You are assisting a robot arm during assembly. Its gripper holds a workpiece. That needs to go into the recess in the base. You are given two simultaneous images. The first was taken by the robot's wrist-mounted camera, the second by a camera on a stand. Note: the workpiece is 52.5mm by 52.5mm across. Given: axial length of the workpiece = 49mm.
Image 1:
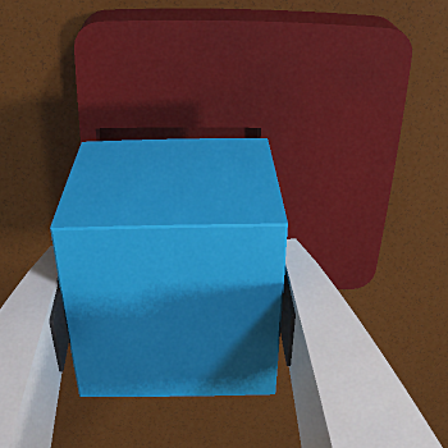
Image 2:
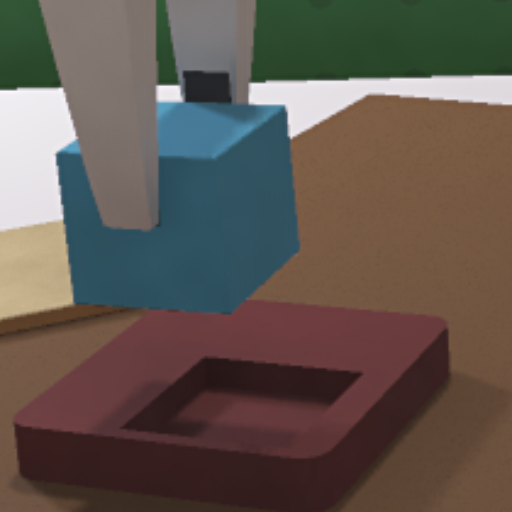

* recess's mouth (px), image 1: (178, 199)
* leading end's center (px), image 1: (177, 218)
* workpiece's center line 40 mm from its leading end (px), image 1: (173, 298)
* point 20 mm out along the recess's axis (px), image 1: (178, 228)
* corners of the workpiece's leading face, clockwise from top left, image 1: (82, 141), (267, 137), (261, 288), (99, 290)
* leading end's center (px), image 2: (189, 277)
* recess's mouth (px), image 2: (244, 400)
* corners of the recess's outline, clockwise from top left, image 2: (119, 428), (204, 356), (363, 372), (289, 448)
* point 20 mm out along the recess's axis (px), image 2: (239, 340)
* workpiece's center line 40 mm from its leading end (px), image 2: (176, 155)
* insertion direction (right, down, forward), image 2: [0.05, 0.97, 0.24]
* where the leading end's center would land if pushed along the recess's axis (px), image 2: (200, 395)
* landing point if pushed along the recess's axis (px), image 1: (177, 161)
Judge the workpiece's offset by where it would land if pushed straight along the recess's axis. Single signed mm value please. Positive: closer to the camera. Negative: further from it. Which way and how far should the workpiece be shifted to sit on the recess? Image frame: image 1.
-15.5
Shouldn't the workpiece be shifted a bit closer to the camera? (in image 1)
No
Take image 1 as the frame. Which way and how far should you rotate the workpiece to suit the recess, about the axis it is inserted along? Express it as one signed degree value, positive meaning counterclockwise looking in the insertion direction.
-2°
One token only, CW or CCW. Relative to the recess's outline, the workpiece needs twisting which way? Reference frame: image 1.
CW
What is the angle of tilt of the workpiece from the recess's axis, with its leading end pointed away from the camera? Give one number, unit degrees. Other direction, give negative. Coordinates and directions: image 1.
1
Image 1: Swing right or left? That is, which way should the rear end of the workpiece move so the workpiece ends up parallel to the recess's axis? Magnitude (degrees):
right, 1 degree
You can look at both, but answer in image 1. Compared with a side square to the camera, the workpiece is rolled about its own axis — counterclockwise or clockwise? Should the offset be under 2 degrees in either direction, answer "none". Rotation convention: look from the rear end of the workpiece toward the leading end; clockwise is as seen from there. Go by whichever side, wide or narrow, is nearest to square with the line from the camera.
counterclockwise
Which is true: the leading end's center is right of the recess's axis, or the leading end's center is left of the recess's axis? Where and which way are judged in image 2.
left
